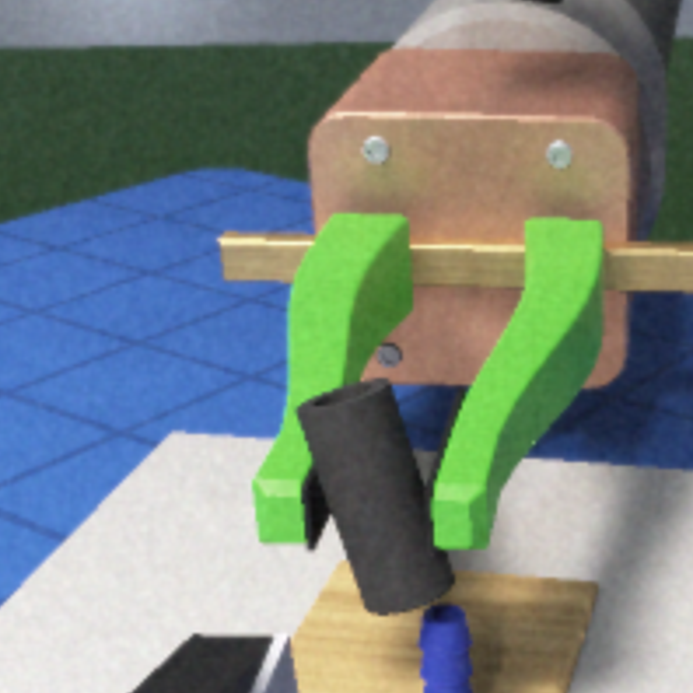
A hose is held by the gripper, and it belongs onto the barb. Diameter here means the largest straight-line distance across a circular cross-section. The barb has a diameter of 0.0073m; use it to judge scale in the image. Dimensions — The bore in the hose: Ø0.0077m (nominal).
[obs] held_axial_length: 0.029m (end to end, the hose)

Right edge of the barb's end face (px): (464,613)
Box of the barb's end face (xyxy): [422, 603, 464, 625]
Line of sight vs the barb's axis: 59°
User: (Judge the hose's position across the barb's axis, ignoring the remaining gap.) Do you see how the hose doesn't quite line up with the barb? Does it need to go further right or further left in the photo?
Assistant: It needs to go further right.
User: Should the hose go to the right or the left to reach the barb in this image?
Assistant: The right
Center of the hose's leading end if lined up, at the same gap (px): (442,596)
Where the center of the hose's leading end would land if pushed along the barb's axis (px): (411,612)
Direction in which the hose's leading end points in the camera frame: [0.26, 0.91, 0.33]
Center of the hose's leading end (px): (410,594)
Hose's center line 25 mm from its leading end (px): (351,422)
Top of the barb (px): (443,614)
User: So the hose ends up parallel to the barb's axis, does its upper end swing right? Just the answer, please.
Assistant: Yes
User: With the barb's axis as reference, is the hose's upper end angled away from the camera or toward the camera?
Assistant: Away
